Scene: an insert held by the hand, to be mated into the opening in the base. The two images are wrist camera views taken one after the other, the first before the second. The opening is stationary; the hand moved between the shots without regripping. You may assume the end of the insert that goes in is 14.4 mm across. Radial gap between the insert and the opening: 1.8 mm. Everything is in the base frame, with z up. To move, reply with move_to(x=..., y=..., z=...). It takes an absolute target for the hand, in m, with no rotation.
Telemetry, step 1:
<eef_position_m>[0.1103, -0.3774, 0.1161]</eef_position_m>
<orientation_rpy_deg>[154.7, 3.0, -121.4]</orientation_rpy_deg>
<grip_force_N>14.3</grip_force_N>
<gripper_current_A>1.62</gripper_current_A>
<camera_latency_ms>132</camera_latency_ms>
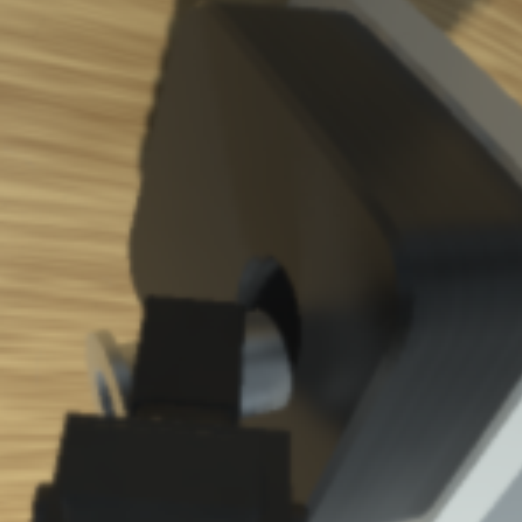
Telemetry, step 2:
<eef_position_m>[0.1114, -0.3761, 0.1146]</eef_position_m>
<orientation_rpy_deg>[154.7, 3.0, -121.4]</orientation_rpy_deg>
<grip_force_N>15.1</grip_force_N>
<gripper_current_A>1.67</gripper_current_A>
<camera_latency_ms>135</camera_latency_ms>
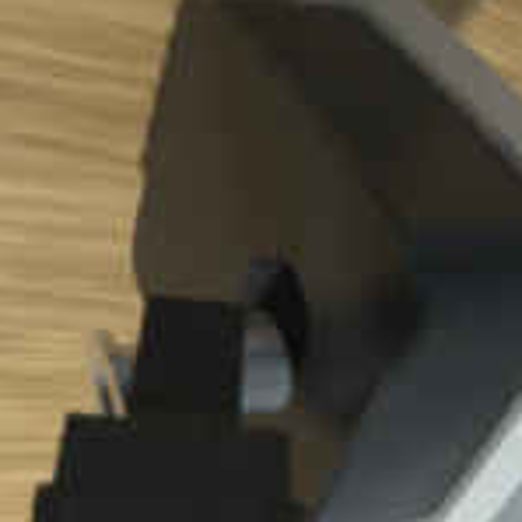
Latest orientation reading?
[154.7, 3.0, -121.4]
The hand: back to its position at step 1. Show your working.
Now at [0.1114, -0.3761, 0.1146]
Move by [-0.0011, -0.0013, 0.0015]
x: 0.1114 - 0.0011 = 0.1103
y: -0.3761 - 0.0013 = -0.3774
z: 0.1146 + 0.0015 = 0.1161
So: move_to(x=0.1103, y=-0.3774, z=0.1161)
